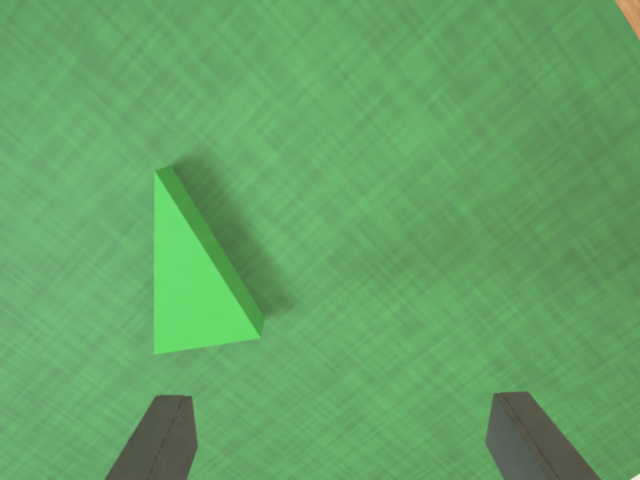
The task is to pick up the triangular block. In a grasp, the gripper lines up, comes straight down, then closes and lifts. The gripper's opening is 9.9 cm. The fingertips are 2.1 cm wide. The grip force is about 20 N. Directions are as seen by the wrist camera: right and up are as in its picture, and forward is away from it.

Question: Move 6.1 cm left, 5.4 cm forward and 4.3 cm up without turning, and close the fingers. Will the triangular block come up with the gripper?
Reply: Yes.

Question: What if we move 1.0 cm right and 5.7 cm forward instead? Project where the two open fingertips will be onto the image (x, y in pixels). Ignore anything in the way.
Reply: (253, 366) and (457, 364)

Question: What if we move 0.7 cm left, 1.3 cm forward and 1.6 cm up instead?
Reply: (187, 362) and (455, 360)

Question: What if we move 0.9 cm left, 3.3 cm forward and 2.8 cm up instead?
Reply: (198, 318) and (434, 316)
